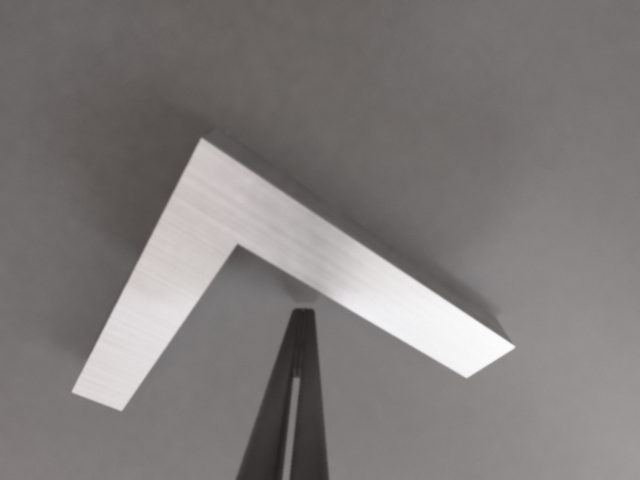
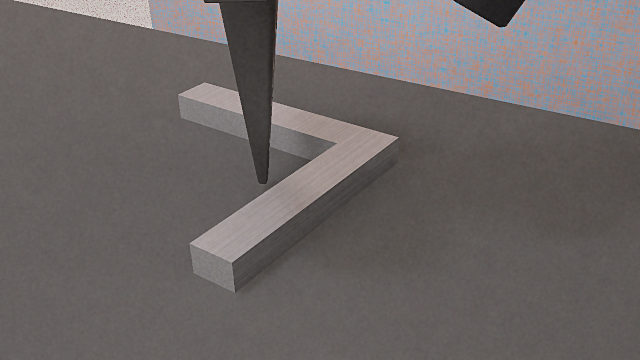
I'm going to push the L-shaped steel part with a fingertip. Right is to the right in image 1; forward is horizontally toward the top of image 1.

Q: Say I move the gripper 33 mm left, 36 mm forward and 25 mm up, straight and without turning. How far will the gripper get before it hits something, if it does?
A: All the way

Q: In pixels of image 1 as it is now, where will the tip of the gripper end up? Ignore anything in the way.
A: [177, 274]

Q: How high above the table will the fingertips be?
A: 31 mm

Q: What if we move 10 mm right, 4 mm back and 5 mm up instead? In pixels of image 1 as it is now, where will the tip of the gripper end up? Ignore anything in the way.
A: [329, 328]
